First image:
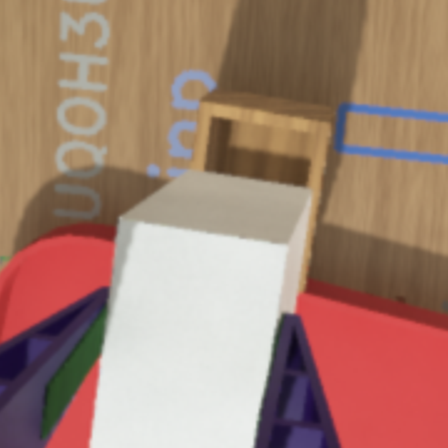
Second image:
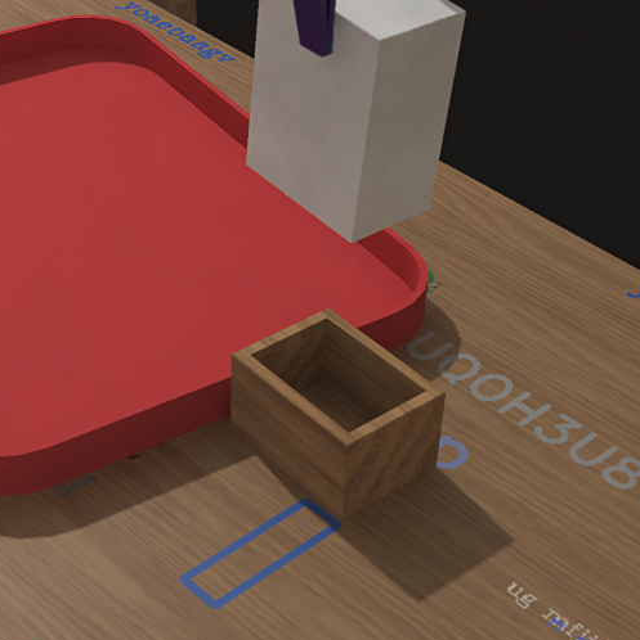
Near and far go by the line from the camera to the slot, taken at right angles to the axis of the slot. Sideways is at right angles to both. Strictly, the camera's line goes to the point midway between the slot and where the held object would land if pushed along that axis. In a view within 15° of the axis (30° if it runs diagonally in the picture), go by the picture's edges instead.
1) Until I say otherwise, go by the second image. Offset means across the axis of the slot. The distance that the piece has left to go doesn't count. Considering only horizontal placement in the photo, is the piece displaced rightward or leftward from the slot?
It's displaced leftward.
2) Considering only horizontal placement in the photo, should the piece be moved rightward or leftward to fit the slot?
It should be moved rightward.
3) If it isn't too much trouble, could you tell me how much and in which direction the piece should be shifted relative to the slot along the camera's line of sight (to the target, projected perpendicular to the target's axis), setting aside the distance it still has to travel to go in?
3.1 mm away from the camera
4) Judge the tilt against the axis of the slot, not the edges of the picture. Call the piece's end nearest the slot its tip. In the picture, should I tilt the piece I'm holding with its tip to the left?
No
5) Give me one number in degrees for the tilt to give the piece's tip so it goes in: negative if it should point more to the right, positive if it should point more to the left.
-4°
